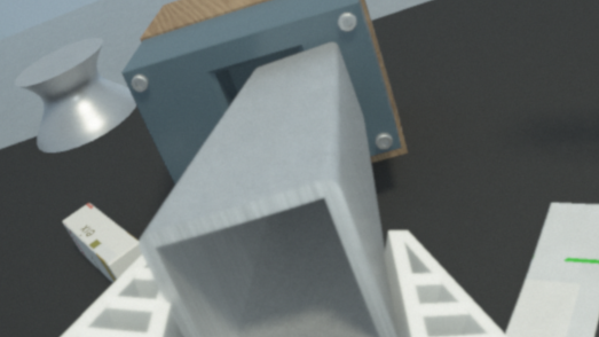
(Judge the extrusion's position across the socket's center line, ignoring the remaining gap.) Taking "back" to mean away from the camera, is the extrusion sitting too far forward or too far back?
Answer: too far forward
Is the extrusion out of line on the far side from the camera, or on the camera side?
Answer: On the camera side, 6 mm.
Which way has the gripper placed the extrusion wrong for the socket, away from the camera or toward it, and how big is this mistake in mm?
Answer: Toward the camera, 6 mm.
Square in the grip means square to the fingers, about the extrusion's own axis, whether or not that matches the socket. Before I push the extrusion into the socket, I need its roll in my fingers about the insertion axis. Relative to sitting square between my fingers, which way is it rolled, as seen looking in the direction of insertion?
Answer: Counterclockwise
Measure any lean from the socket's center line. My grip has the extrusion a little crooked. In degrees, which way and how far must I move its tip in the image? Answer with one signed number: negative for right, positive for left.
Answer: 3°
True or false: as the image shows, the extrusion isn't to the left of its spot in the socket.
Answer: True
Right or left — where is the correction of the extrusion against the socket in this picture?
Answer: Left
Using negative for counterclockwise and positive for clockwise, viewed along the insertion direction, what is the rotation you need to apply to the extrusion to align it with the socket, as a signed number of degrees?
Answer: +3°
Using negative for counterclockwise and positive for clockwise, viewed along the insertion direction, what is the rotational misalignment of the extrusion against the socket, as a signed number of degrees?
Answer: -3°
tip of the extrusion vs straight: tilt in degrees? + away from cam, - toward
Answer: +14°
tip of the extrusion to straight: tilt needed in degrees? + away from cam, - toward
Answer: -14°
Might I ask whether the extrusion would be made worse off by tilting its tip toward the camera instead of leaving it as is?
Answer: No
